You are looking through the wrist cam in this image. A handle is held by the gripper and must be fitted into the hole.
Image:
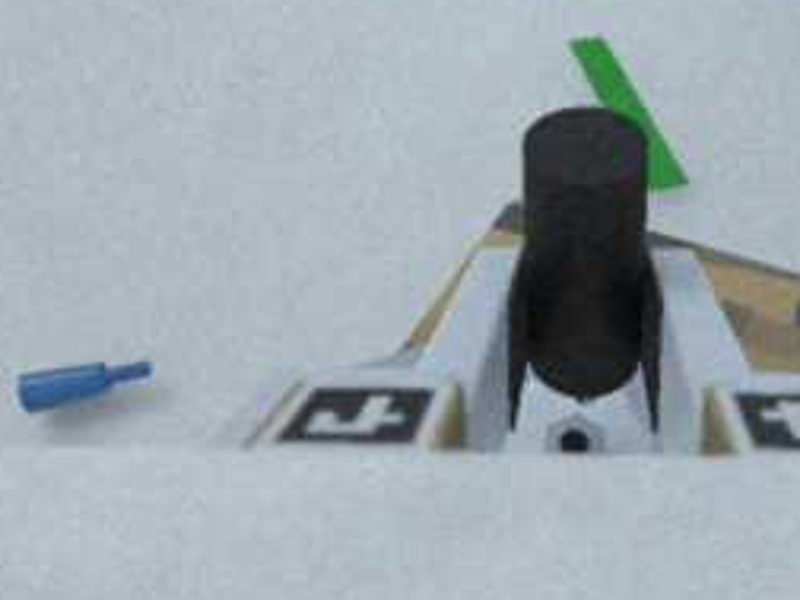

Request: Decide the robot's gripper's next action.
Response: Move the handle 2.1 mm to the left and 2.6 mm toward the viewer. Then slide it straight in.

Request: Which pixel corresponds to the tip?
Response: (584, 395)

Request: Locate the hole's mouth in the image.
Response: (574, 441)

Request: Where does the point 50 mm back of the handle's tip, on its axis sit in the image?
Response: (585, 232)

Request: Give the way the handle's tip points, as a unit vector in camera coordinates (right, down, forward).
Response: [0.00, 0.68, 0.74]

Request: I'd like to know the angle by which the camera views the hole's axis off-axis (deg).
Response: 33 degrees

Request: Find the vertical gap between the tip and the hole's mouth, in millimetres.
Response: 14.6 mm

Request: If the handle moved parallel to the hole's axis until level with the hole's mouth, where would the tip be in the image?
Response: (583, 431)

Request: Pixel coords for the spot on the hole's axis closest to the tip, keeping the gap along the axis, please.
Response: (575, 404)
